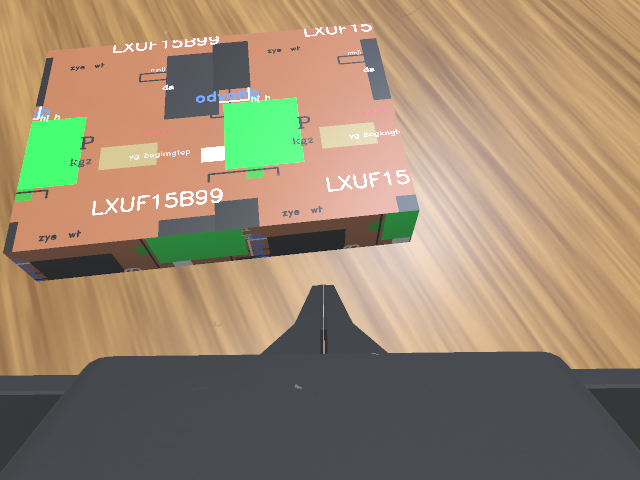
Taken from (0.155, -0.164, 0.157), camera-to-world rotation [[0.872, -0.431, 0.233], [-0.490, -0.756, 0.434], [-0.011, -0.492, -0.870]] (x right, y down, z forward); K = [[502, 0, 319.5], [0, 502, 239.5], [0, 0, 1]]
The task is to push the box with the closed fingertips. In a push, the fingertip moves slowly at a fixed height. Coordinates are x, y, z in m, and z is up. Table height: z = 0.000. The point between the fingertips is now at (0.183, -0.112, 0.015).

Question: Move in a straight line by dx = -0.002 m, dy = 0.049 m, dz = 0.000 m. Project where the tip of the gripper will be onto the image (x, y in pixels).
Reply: (249, 187)

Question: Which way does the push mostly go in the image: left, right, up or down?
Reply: up

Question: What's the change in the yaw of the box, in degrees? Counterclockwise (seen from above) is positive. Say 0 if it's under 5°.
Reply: 0

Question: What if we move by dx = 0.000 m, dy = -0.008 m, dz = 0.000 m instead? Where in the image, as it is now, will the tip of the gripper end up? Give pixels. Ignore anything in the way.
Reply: (337, 321)
